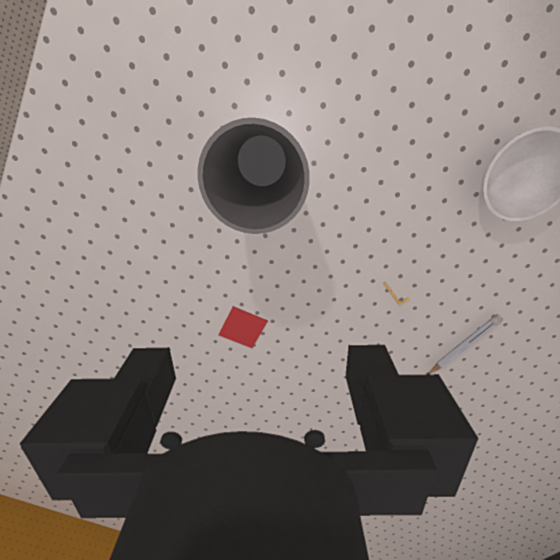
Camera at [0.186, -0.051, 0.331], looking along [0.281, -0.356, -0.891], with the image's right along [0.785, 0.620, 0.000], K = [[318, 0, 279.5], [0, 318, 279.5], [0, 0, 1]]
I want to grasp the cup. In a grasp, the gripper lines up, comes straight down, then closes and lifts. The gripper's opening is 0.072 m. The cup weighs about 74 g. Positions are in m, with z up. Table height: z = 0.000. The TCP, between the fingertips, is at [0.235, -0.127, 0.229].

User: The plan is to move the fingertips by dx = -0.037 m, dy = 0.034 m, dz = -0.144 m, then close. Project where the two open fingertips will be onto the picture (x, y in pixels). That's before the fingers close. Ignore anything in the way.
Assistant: [209, 180] and [305, 178]

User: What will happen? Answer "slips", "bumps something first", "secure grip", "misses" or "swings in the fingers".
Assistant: bumps something first

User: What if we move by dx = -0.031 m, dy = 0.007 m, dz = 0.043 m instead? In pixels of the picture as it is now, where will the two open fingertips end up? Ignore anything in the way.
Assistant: [34, 403] and [309, 400]
